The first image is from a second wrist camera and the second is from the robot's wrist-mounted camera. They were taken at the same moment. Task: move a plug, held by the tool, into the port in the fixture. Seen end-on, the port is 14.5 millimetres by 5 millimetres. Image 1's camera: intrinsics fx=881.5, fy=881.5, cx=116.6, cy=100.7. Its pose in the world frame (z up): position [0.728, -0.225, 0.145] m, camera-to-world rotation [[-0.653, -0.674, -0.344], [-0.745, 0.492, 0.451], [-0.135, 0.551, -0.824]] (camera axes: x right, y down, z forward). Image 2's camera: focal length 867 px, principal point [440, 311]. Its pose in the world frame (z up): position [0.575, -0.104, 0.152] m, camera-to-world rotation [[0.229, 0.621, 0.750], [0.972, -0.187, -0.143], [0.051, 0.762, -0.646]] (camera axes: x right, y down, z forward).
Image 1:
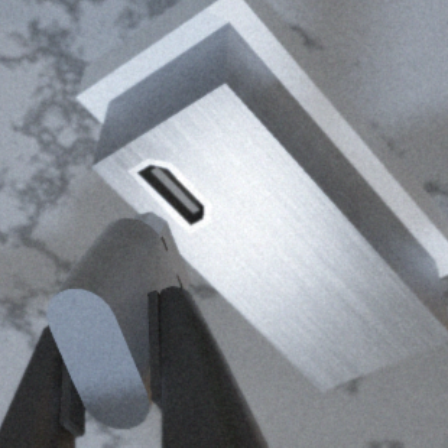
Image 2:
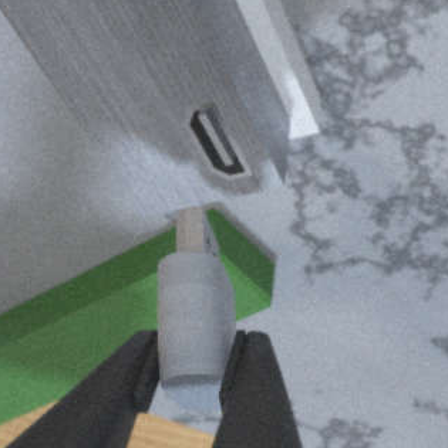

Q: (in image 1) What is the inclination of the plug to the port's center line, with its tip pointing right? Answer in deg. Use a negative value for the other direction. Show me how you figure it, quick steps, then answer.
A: Tip at [166, 253]
20 mm back along its center line: [121, 323]
If it were straight, that would be at [152, 359]
The difference has a component of 35.2 px left
At about 7.75 px/mm, that's 35.2 / 7.75 = 4.5 mm
Its back end leans asin(4.5 / 20) = 13° that way, so its tip points right
Answer: +13

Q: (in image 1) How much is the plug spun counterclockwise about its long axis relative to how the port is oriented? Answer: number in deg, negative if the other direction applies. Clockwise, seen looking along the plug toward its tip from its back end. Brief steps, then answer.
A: Across its tip, its midline runs from [149, 211] to [182, 294]
Matched to the port, that would run from [139, 215] to [192, 291]
So it's rolled about 15° clockwise
Answer: -15

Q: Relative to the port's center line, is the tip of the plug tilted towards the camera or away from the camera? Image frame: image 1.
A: away

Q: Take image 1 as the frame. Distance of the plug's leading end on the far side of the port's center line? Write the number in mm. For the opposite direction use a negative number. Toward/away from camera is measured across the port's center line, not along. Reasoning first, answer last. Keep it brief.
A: Image 1: tip at [166, 253], port at [175, 193]
Image 2: tip at [197, 227], port at [215, 143]
Let g be the gap along the axis, d the offset away from image 1's camera, and s the offset to the right in image 1
s ≈ -0.2 mm
In image 1 it looks 8.9 mm out along the axis: 0.64 g + 0.77 d = 8.9
In image 2 it looks 13.8 mm out along the axis: 0.64 g - 0.75 d - 0.17 s = 13.8
Solving: g = 17.8 mm, d = -3.2 mm
Answer: -3.2

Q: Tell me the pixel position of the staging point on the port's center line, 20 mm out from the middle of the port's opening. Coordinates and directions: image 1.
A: [164, 279]

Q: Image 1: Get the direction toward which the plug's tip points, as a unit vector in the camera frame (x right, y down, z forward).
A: [0.34, -0.30, 0.89]

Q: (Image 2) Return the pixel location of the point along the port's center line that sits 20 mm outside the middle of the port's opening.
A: [200, 224]

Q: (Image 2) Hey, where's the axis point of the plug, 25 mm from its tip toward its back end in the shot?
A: [199, 373]

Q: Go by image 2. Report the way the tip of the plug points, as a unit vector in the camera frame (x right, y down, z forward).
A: [-0.12, -0.92, 0.37]

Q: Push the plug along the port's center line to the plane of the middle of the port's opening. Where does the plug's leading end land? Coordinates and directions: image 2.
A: [210, 156]

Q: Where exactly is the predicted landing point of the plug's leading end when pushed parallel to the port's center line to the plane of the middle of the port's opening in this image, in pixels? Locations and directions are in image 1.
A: [175, 178]

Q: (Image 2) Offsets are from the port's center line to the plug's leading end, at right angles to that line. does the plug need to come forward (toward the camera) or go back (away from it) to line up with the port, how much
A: forward, 3.1 mm

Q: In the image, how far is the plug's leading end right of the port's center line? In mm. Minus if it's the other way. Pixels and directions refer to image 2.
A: -0.5

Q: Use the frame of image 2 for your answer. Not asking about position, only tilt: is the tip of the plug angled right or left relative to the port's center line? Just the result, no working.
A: left
